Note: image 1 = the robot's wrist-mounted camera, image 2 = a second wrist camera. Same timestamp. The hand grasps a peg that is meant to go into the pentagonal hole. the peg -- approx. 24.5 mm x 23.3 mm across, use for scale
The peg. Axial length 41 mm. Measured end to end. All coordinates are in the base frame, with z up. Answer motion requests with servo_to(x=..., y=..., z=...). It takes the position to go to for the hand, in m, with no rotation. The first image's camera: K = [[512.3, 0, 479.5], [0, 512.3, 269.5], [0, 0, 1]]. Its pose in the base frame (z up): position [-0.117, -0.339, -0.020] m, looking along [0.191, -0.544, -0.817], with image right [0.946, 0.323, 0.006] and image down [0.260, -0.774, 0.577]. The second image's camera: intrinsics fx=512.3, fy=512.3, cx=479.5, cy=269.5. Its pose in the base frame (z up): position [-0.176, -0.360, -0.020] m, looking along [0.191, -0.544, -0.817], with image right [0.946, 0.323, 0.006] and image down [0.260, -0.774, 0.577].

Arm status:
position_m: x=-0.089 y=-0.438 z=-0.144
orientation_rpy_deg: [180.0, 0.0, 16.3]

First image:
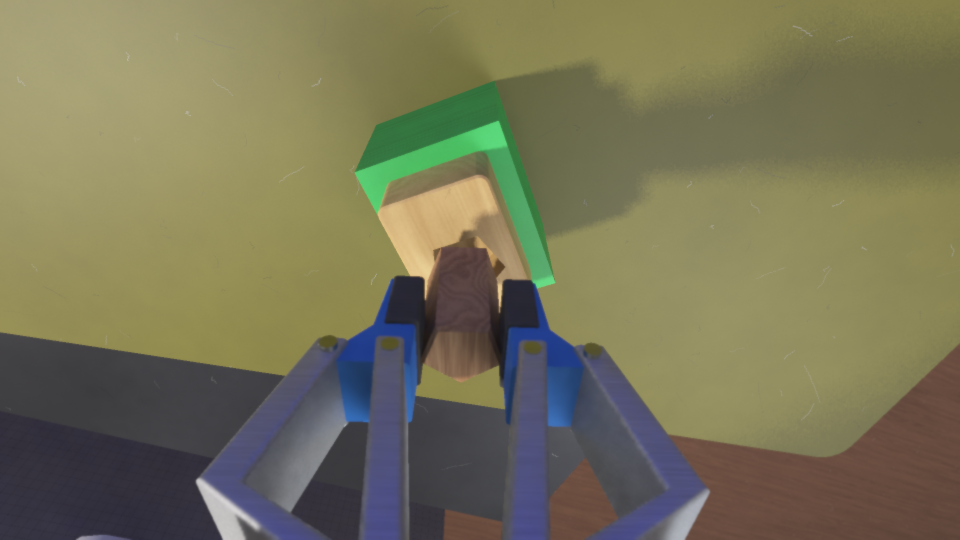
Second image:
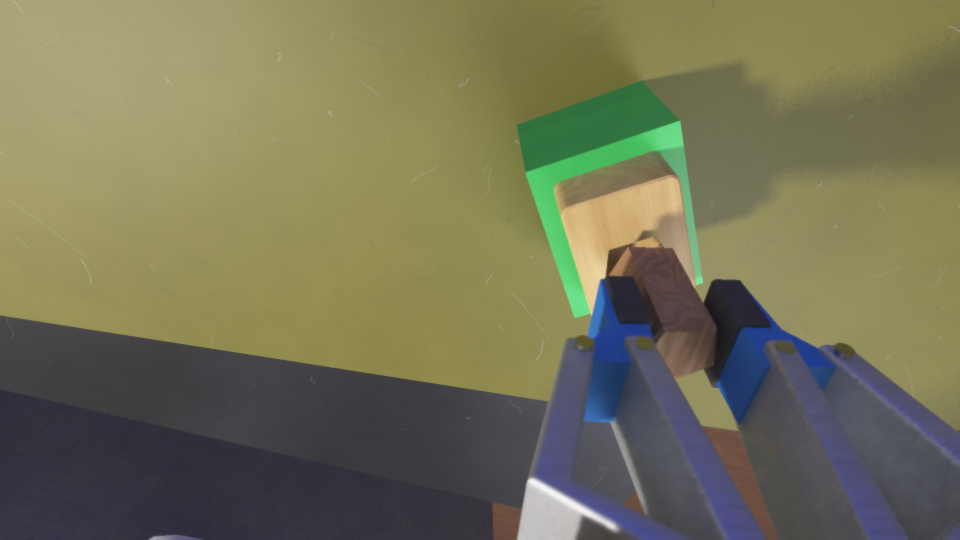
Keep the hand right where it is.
servo_to(x=-0.089, y=-0.438, z=-0.144)
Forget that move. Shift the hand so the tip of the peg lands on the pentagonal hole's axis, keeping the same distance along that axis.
servo_to(x=-0.087, y=-0.441, z=-0.144)
